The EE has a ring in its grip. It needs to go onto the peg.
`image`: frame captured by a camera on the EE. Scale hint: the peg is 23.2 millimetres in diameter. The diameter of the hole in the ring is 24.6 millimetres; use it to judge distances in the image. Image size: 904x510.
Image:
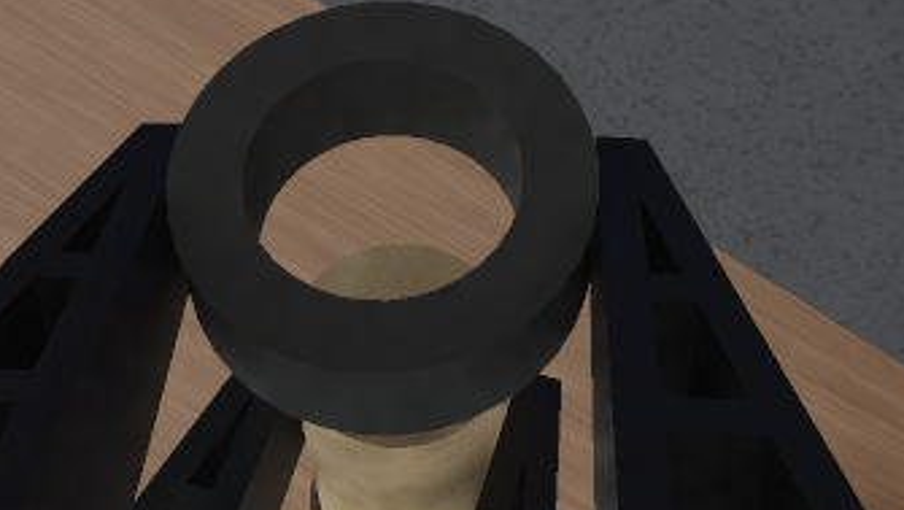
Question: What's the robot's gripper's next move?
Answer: It's lined up and straight, so push it straight on.
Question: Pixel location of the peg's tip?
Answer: (399, 341)
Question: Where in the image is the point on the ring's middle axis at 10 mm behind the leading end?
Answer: (383, 191)
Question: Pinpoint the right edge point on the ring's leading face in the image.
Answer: (589, 225)
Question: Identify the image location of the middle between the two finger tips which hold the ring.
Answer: (393, 191)
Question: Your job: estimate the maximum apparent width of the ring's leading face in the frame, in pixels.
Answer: 404
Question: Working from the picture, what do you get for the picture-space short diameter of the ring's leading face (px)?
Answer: 355
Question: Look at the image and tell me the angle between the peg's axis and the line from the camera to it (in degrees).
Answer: 26
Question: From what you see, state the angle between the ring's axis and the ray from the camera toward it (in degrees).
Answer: 29
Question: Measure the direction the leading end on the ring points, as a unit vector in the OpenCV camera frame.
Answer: [0.04, 0.57, 0.82]
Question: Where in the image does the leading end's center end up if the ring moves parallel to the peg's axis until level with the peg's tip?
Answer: (399, 344)
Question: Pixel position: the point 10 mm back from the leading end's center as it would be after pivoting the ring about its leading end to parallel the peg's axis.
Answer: (383, 191)
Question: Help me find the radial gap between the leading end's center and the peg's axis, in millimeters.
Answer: 0.3
